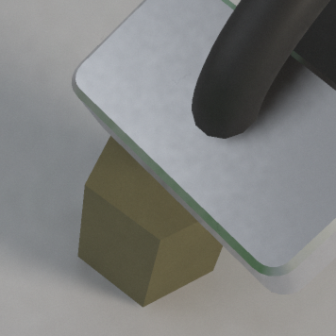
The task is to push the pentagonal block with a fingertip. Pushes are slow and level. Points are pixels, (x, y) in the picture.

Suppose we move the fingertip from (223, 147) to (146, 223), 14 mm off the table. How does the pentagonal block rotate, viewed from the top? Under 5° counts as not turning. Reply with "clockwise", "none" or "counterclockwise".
none
